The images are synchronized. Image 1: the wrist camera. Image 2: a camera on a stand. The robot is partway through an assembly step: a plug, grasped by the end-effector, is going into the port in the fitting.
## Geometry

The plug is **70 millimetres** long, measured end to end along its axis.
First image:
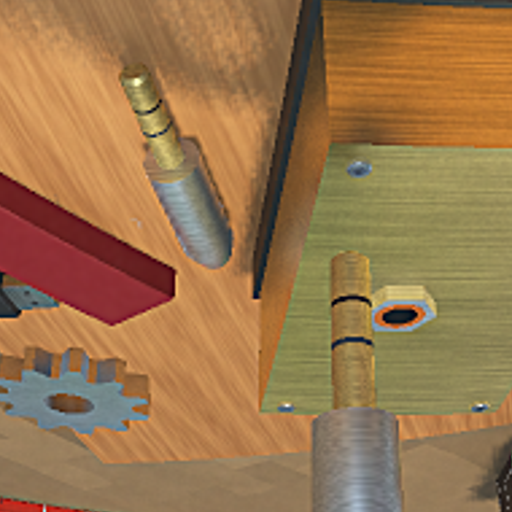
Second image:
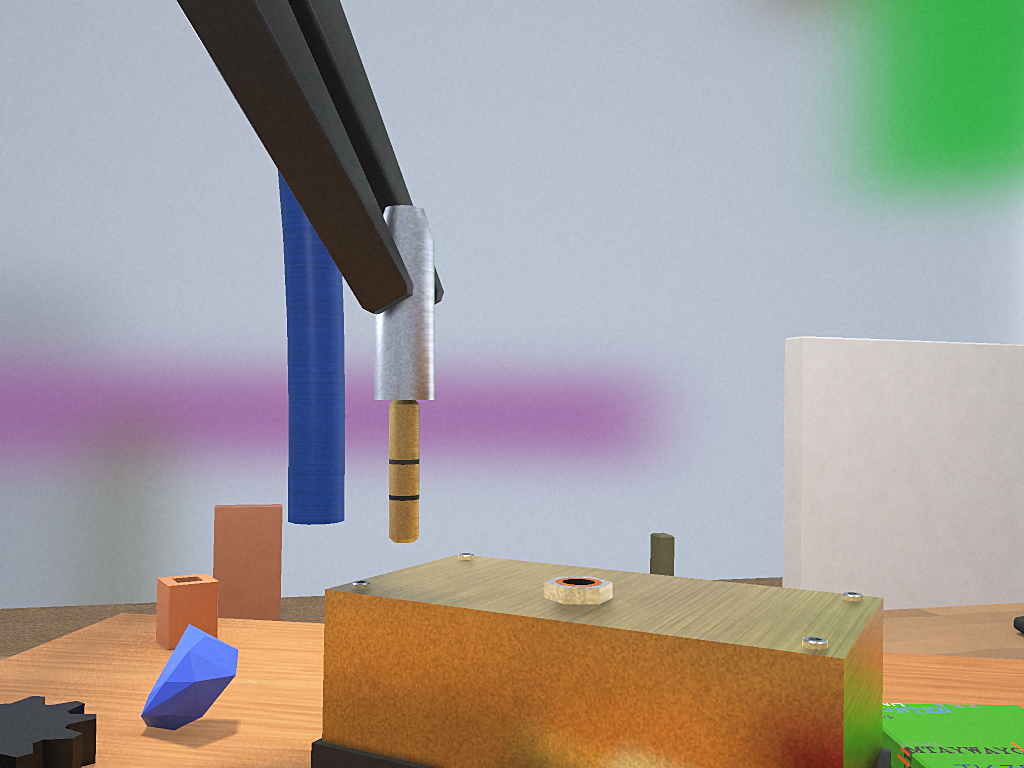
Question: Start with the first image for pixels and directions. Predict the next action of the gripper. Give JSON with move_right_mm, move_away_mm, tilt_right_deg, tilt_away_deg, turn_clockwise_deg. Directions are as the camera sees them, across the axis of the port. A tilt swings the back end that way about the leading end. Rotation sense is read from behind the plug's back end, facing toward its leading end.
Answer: {"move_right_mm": 7.9, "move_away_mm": 36.1, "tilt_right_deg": 1, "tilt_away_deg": 0, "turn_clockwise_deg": 0}
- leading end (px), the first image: (349, 258)
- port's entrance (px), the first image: (399, 316)
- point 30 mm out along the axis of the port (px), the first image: (411, 457)
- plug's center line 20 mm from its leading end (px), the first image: (352, 365)
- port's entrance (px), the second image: (578, 582)
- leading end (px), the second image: (404, 541)
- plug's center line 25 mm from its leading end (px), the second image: (404, 423)
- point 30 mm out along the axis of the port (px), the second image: (580, 438)
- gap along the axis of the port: 8 mm
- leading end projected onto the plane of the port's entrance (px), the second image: (403, 577)
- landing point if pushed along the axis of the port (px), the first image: (346, 219)
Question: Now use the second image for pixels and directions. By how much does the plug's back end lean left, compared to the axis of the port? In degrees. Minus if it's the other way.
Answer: 0.8
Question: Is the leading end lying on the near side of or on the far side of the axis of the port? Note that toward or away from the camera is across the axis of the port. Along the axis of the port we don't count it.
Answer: far side
